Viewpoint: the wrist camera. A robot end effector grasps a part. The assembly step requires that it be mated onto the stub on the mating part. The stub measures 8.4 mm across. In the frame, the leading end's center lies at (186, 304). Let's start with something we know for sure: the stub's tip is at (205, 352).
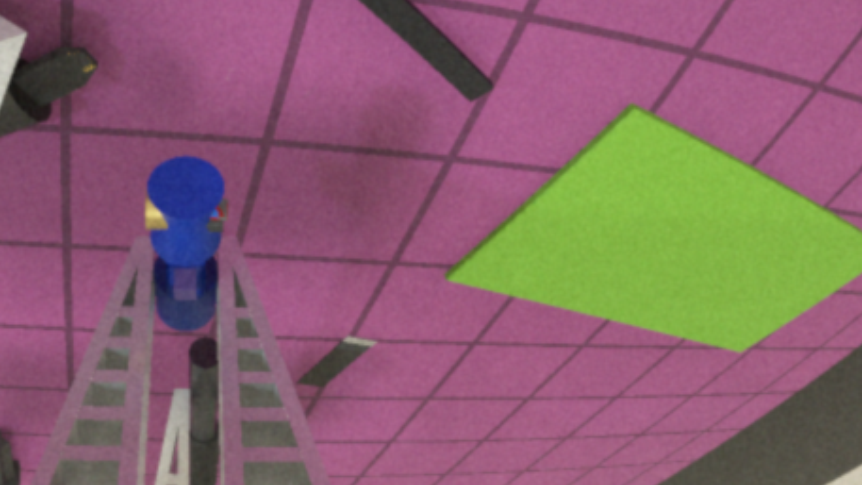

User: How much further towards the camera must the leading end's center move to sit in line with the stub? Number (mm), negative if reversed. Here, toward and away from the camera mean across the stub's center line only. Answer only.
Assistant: -0.2
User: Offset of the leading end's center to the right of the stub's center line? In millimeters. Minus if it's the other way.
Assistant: -4.6
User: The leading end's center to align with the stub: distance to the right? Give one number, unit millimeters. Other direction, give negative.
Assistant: 4.6
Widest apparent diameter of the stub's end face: 34 px
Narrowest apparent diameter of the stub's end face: 31 px
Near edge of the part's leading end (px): (185, 332)
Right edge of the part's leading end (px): (216, 305)
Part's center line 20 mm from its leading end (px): (185, 257)
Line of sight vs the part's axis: 27.4°
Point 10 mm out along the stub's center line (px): (206, 335)
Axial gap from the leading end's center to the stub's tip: 25.4 mm
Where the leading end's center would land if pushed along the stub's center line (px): (186, 353)
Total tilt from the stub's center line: 0.2°
